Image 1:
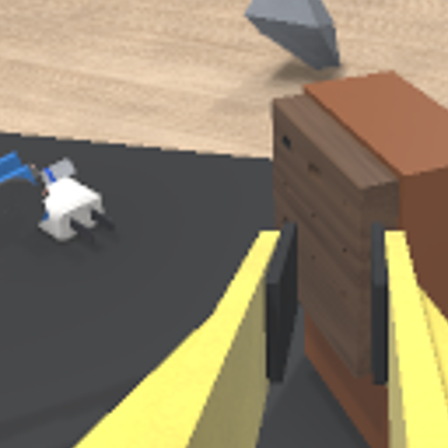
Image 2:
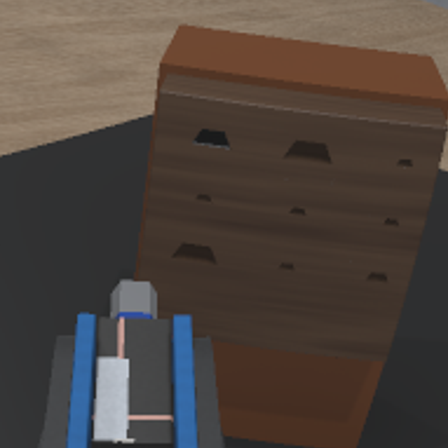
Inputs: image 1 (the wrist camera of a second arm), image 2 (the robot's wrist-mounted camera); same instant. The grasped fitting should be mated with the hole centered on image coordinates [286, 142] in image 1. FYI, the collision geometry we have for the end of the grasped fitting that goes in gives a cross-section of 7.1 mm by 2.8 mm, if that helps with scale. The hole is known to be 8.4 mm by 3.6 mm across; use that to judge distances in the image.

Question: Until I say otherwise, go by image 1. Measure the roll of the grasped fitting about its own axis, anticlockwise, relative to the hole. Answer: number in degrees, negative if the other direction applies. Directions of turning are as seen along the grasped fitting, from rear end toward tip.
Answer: 3

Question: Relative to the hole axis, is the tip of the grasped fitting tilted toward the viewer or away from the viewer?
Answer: away

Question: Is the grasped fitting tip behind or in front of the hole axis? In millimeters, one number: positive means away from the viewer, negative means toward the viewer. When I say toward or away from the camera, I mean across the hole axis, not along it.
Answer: 3

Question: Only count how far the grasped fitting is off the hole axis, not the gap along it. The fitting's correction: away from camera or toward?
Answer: Toward the camera.

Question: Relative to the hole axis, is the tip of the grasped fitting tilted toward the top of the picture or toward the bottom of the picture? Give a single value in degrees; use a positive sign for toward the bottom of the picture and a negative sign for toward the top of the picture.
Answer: -16

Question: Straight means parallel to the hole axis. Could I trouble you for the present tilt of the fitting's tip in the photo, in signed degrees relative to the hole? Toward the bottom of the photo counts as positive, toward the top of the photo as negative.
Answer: -16°
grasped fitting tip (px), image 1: [70, 164]
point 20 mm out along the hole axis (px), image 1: [228, 153]
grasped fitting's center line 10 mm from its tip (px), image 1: [42, 178]
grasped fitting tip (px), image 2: [134, 286]
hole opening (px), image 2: [212, 138]
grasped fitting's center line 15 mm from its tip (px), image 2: [133, 360]
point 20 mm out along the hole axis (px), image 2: [201, 175]
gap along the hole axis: 70 mm
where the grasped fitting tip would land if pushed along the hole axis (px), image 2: [194, 120]
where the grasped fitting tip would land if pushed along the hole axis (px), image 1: [281, 126]
